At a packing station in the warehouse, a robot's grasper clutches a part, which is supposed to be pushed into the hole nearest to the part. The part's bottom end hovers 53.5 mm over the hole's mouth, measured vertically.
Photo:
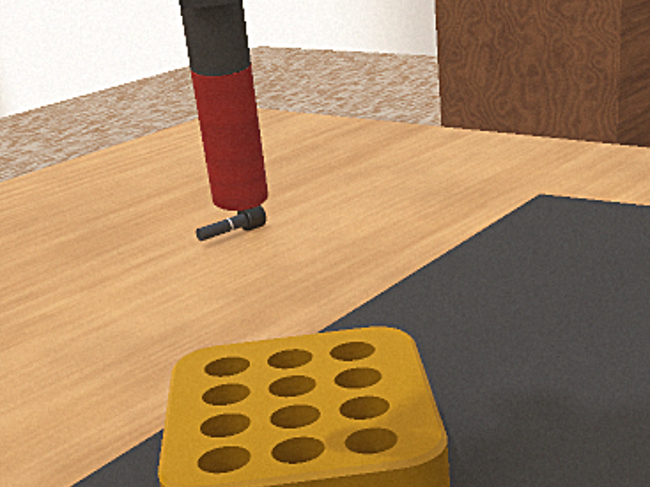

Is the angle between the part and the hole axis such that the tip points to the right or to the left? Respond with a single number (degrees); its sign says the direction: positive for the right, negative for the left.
-1
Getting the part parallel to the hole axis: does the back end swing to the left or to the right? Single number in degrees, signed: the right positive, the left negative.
-1
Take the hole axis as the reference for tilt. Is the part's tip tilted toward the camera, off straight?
No.
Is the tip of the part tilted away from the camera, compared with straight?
Yes
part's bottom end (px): [240, 199]
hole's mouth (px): [298, 450]
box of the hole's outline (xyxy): [271, 436, 324, 463]
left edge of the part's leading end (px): [213, 202]
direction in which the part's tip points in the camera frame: [0.04, 0.75, 0.66]
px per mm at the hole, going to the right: 4.7
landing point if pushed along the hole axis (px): [280, 448]
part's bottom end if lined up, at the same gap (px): [261, 199]
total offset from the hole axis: 4.2 mm
